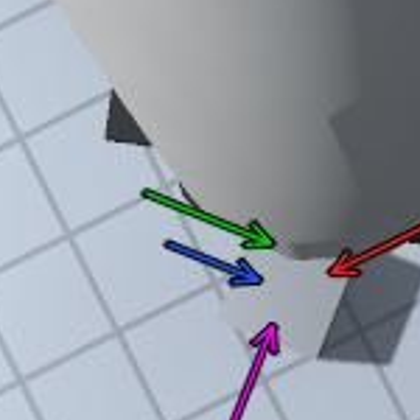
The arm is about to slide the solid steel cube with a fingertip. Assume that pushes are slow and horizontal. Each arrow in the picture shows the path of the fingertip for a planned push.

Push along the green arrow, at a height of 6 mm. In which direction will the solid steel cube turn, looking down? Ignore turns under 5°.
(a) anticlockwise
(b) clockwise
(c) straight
b
